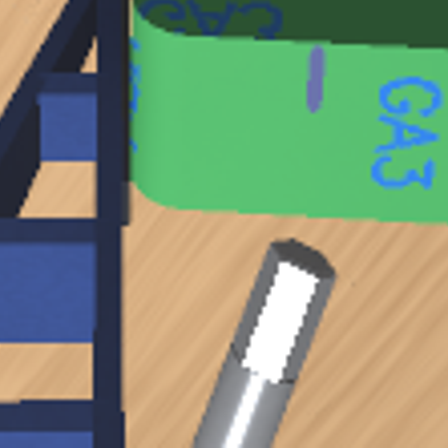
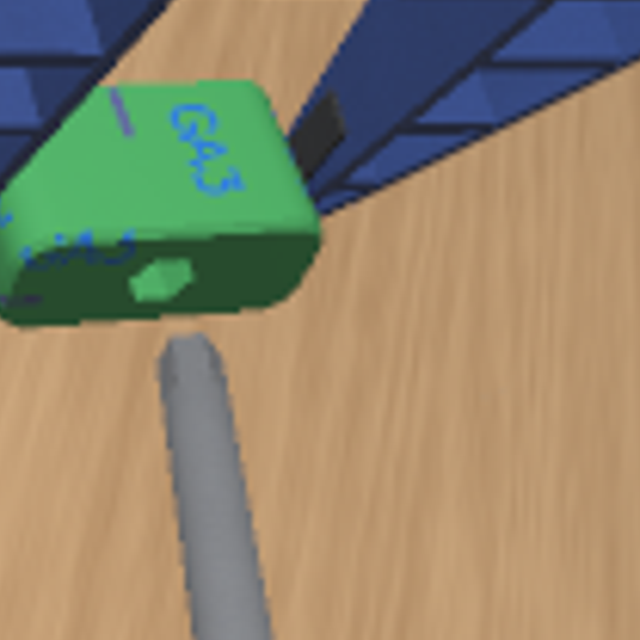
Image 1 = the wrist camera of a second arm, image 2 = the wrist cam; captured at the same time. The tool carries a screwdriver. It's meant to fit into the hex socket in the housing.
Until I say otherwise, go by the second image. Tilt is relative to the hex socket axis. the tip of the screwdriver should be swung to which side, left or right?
left
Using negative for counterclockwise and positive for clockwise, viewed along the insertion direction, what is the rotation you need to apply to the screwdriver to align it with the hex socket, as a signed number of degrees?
+15°
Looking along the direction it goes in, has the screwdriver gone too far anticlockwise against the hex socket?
Yes
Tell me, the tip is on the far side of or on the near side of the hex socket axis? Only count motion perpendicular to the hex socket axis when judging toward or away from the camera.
near side
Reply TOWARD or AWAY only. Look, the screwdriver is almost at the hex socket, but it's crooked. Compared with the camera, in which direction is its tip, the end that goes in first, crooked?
AWAY
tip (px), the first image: (305,255)
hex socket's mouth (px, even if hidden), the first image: (322,154)
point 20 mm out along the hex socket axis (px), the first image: (308,317)
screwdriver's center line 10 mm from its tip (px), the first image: (264,360)
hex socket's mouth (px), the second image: (161,279)
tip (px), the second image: (188,358)
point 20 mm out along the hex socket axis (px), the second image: (222,443)
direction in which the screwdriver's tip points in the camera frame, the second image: [-0.03, -0.51, 0.86]
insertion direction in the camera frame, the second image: [-0.27, -0.83, 0.49]
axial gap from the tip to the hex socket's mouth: 11 mm
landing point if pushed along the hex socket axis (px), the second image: (157,272)
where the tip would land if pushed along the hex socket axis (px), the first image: (312,166)
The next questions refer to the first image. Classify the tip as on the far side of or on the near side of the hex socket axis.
near side
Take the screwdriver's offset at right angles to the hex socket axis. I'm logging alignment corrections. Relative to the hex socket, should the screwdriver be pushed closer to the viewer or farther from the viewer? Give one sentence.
It should be pushed farther from the viewer.
